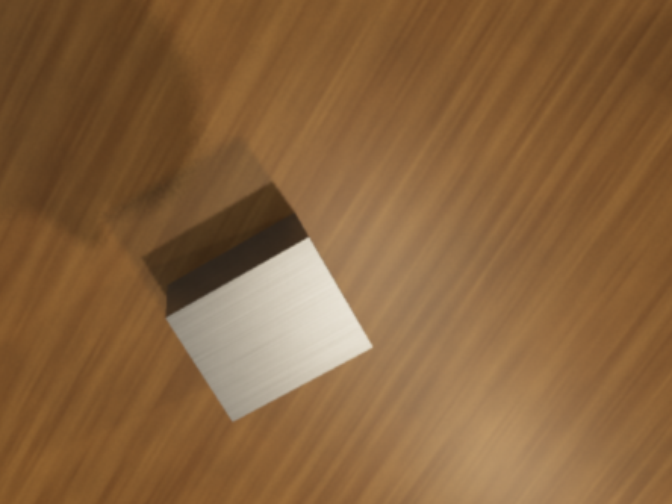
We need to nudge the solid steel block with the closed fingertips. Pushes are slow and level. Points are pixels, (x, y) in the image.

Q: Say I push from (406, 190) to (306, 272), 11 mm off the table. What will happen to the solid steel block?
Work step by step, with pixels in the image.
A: In the image, it goes mostly left.
The center of mass is at (264, 314). Projected to the push's height, it's at (263, 309).
The push's line passes through the center of mass.
Pushing left, through the center of mass, slides it with almost no turn.
Answer: It slides along with almost no turn.
